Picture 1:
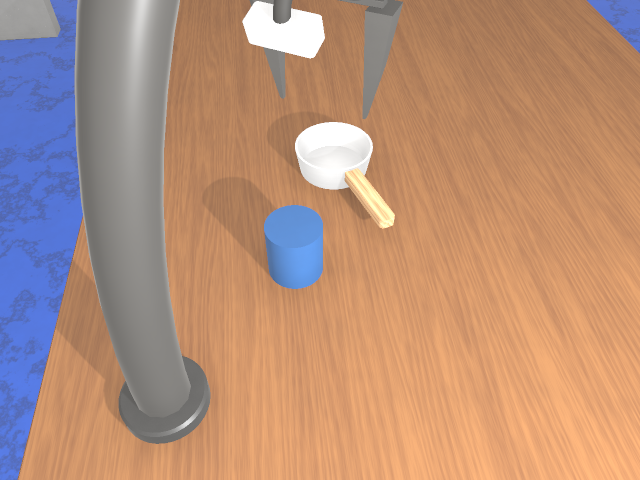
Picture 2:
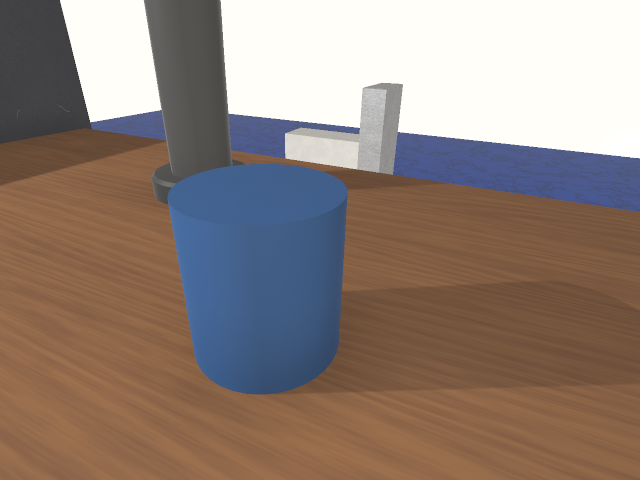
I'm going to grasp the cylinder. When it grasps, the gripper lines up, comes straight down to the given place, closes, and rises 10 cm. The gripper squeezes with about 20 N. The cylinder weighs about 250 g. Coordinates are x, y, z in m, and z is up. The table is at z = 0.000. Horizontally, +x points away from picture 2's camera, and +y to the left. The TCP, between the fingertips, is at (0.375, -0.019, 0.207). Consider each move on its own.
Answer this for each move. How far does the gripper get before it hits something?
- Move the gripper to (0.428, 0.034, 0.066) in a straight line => About 0.150 m
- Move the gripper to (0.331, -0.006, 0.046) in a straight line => All the way
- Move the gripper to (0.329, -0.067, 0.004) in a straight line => About 0.181 m
